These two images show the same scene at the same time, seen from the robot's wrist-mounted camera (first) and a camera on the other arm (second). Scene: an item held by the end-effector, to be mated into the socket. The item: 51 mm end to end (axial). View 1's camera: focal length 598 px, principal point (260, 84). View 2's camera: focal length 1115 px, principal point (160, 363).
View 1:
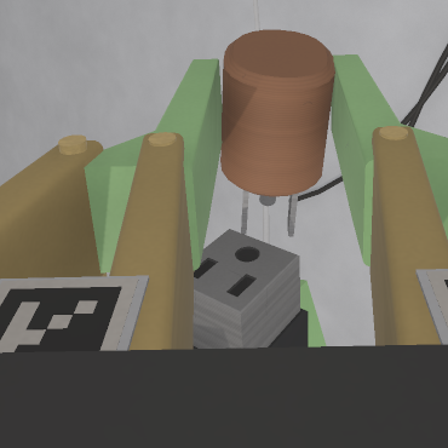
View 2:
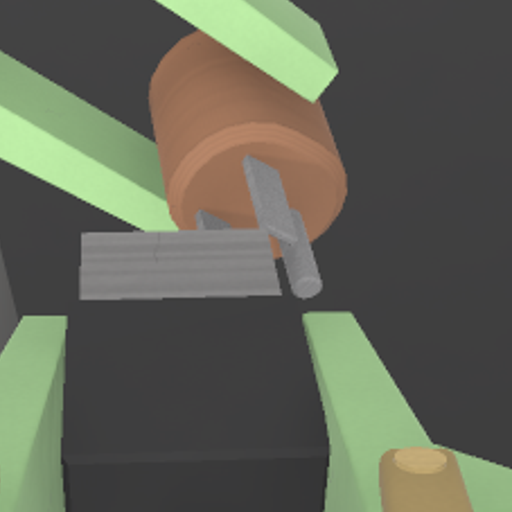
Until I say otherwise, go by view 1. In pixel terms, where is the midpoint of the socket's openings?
(234, 265)
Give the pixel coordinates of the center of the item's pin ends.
(267, 215)
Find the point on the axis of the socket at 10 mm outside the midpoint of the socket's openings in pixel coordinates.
(232, 233)
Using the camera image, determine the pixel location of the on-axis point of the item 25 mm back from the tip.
(273, 141)
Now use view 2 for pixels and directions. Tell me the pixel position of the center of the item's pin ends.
(279, 276)
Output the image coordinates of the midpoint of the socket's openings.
(173, 298)
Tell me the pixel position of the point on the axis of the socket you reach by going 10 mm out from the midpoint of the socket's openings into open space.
(170, 261)
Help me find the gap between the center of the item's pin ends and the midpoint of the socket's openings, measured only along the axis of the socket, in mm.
6
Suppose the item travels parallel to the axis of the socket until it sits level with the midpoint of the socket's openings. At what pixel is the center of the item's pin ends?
(284, 298)
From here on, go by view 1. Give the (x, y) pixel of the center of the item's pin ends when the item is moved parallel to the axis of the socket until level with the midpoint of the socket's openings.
(268, 234)
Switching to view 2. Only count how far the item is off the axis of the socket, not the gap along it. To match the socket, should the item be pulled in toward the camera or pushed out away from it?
Pulled in
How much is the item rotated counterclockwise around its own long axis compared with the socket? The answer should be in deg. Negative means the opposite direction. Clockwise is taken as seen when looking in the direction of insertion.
34
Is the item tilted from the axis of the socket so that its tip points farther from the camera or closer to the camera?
Farther
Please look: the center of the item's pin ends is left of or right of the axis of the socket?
Right
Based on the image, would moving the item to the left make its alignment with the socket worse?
No
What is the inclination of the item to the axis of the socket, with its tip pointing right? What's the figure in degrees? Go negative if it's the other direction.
2
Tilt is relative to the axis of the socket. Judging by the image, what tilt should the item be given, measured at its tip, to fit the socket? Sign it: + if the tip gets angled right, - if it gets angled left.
-2°
